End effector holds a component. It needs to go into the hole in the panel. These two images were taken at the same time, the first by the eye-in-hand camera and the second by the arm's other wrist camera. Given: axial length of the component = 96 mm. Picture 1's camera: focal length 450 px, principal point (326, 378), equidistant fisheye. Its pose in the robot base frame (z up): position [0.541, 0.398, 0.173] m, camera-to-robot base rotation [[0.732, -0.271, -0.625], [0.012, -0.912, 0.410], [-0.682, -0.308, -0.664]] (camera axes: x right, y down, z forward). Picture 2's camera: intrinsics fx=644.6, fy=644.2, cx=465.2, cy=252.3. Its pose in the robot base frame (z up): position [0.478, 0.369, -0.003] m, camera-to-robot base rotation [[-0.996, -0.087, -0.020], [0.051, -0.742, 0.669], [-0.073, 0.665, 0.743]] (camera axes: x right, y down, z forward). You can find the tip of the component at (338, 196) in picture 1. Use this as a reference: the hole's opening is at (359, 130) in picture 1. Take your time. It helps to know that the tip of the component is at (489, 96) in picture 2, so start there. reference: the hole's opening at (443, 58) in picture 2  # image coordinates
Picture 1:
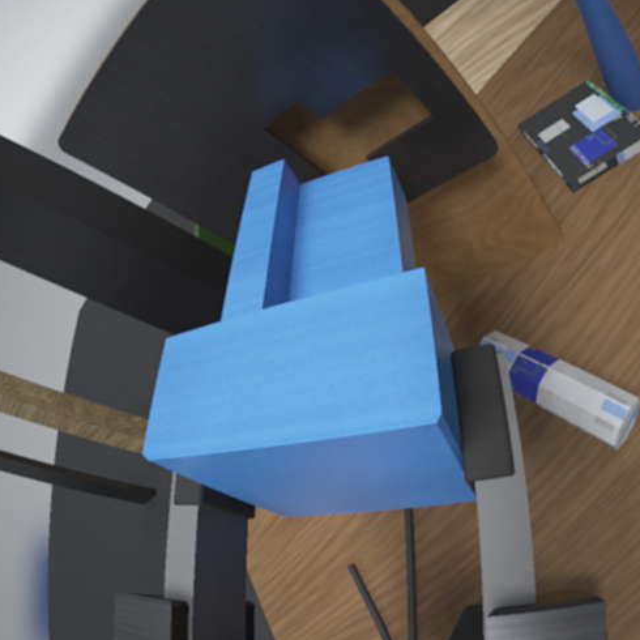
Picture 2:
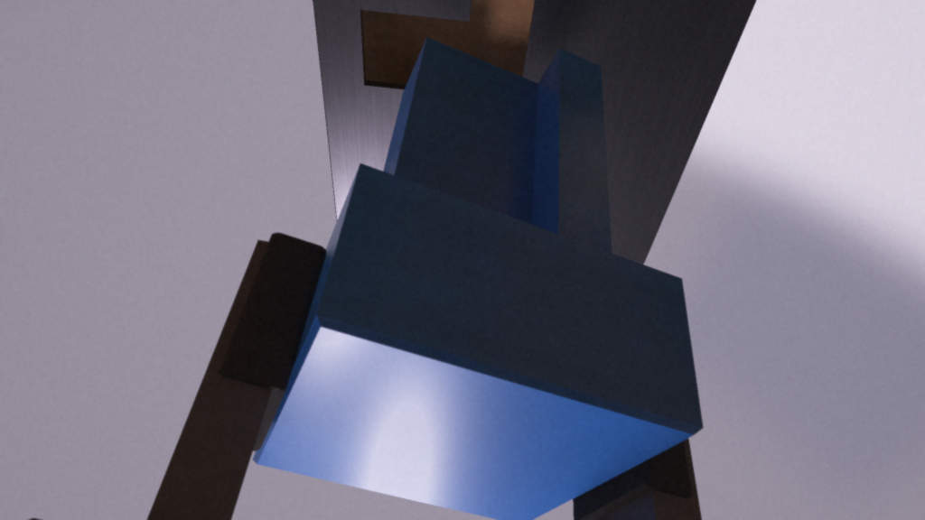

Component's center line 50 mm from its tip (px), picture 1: (336, 315)
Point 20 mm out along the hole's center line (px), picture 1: (362, 164)
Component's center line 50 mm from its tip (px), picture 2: (471, 243)
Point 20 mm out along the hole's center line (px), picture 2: (435, 98)
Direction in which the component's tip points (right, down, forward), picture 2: [0.10, -0.78, 0.62]
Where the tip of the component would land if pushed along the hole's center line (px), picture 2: (493, 51)
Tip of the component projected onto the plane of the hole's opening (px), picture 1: (336, 157)

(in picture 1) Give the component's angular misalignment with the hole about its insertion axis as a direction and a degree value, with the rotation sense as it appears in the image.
clockwise 19 deg

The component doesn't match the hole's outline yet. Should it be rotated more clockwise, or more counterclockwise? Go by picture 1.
It should be rotated more counterclockwise.

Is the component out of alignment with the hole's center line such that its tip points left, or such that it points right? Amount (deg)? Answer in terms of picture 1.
Right, 1°

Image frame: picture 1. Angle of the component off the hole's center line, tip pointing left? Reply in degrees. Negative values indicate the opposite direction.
-1

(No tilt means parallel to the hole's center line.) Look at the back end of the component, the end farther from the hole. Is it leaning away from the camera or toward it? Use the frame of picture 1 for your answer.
Toward it

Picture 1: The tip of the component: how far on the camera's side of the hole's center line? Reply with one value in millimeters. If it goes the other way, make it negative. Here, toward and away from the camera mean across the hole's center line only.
-12

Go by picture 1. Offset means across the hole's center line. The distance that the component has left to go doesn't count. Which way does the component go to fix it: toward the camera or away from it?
Toward the camera, 12 mm.
